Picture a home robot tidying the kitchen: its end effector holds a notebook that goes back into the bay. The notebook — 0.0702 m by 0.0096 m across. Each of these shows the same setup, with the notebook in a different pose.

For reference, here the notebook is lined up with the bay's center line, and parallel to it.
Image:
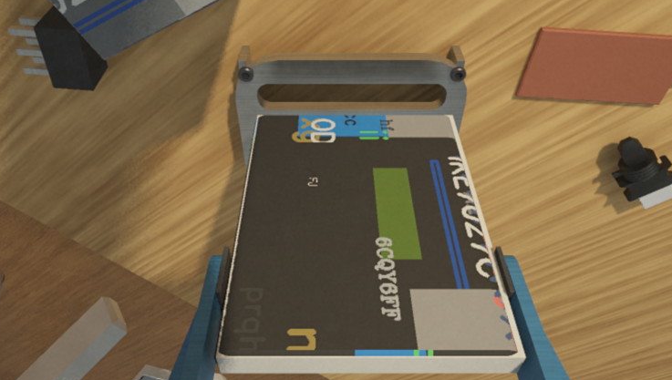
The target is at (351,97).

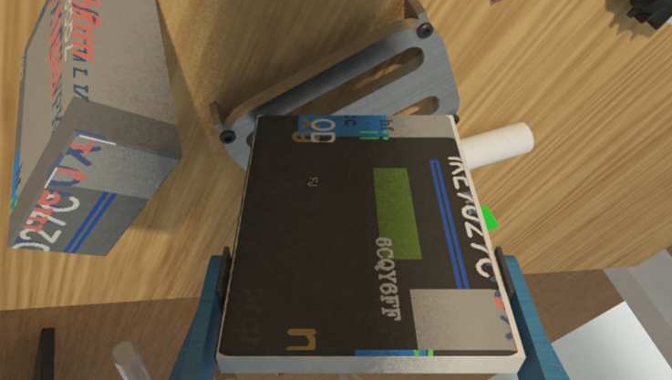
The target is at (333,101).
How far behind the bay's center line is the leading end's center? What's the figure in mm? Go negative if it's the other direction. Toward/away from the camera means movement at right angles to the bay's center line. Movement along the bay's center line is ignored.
3

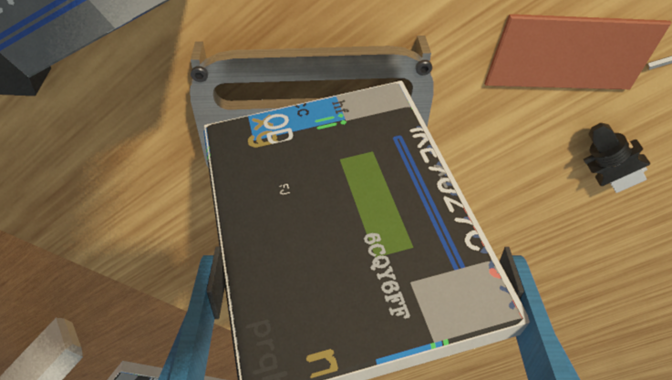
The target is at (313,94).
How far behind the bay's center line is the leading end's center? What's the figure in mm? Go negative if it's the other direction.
-2

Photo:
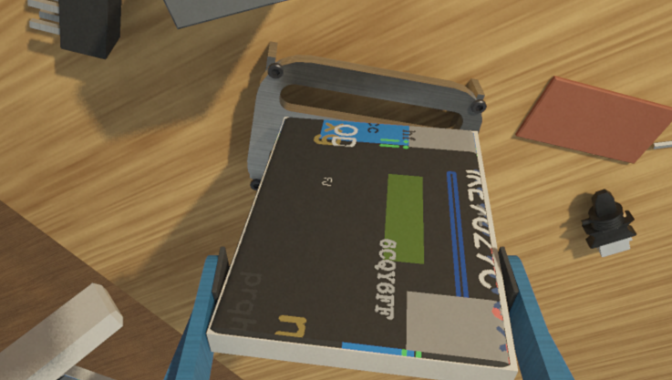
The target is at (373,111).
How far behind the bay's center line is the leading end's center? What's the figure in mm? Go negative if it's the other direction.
0

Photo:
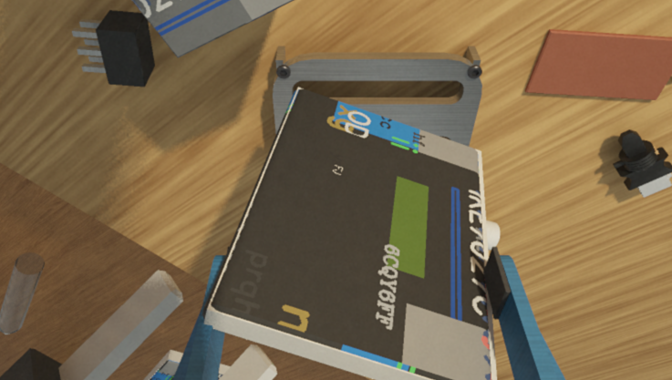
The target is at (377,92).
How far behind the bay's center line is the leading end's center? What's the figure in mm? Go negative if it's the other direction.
-9

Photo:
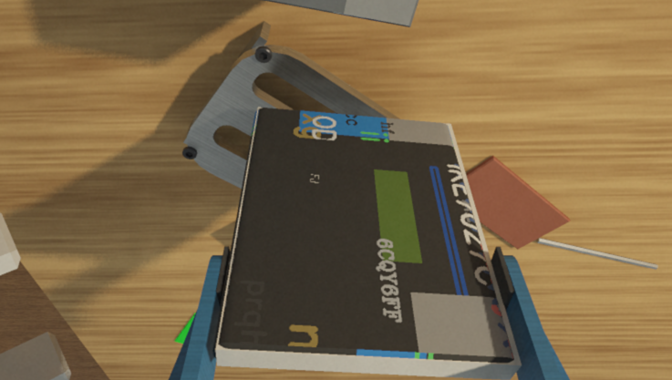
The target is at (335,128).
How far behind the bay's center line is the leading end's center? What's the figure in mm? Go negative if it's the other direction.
-9

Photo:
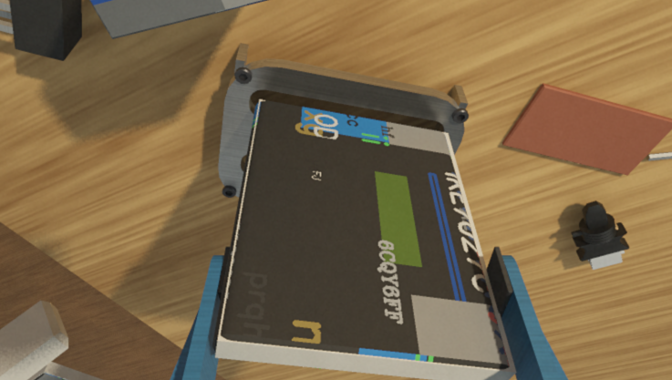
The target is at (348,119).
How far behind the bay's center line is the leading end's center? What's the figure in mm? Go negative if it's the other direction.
0

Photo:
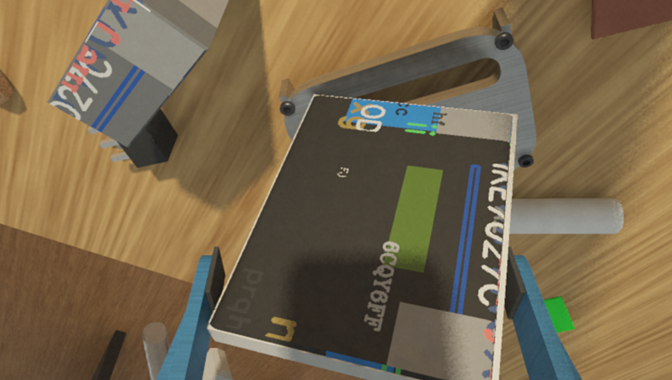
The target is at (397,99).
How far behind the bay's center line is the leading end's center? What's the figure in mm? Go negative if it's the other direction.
-1
